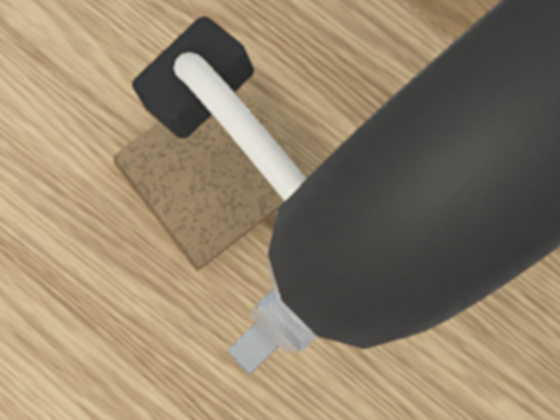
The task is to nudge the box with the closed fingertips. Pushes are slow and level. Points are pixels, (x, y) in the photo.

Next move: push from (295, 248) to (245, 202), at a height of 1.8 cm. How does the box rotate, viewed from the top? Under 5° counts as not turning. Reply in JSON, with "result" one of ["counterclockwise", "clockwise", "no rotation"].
{"result": "no rotation"}
